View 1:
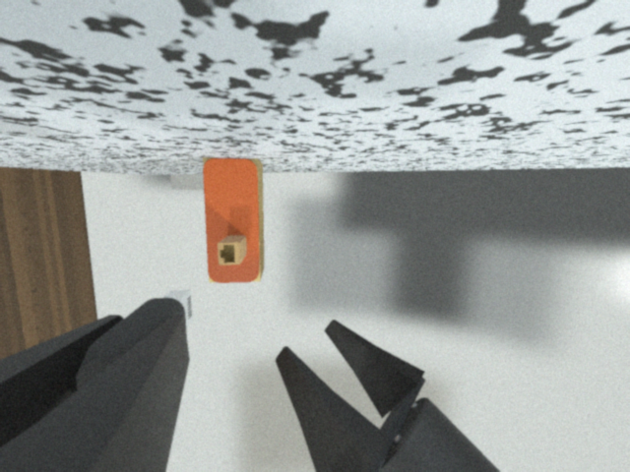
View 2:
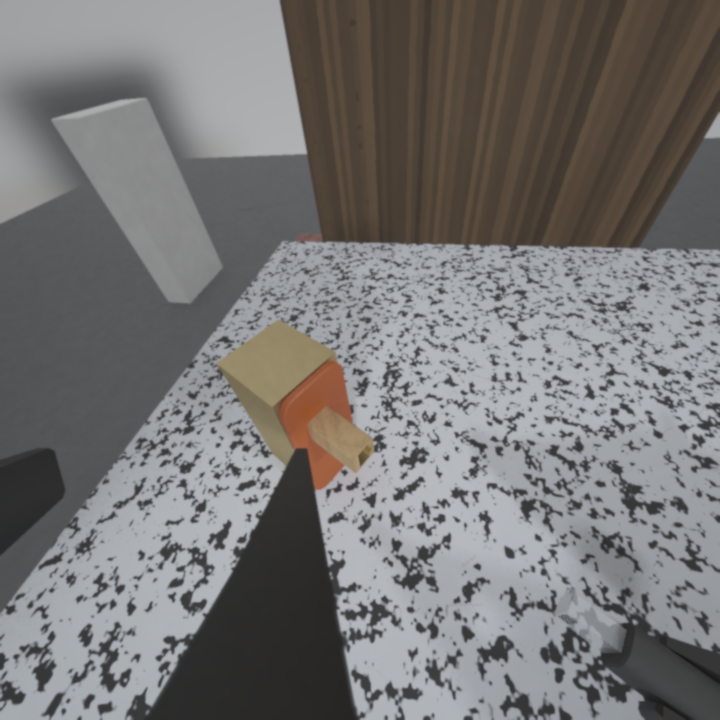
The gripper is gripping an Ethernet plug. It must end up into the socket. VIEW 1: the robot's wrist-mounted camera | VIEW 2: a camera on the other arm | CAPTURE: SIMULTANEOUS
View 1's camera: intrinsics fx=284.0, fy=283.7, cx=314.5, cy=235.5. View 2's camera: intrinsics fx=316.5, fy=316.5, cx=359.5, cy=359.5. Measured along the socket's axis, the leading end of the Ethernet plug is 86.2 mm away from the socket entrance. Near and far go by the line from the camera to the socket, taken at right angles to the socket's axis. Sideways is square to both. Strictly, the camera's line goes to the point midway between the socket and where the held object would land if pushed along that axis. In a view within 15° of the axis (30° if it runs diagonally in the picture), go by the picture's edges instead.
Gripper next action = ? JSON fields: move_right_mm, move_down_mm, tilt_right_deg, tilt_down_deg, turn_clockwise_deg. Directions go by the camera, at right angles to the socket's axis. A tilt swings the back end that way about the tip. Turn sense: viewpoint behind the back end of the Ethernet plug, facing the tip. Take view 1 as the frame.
{"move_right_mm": -0.1, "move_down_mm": 0.2, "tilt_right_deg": 0, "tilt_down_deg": 0, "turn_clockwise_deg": 0}
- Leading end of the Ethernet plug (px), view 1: (182, 305)
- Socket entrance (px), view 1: (229, 253)
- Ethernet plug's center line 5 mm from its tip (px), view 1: (176, 310)
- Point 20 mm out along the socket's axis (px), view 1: (222, 261)
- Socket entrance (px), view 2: (364, 455)
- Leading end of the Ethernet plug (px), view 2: (563, 604)
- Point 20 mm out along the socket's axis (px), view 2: (399, 482)
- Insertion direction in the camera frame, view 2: [-0.77, -0.42, 0.48]
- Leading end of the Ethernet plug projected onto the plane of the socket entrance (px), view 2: (363, 456)
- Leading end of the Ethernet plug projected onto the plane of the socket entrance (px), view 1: (229, 253)
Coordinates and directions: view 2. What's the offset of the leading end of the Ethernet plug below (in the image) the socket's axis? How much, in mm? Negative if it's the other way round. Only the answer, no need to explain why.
0
